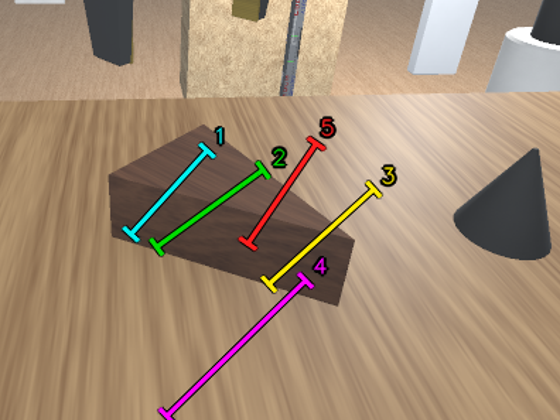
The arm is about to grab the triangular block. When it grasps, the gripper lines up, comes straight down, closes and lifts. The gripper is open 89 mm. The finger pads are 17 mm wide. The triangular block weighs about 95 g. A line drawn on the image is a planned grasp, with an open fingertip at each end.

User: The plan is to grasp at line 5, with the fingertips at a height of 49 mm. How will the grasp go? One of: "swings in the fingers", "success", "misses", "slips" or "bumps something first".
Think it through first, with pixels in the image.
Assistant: Open fingertips: (247, 243) and (316, 143)
Way in: clear.
Between the pads: nothing. They close 10 mm short of it.
Answer: misses
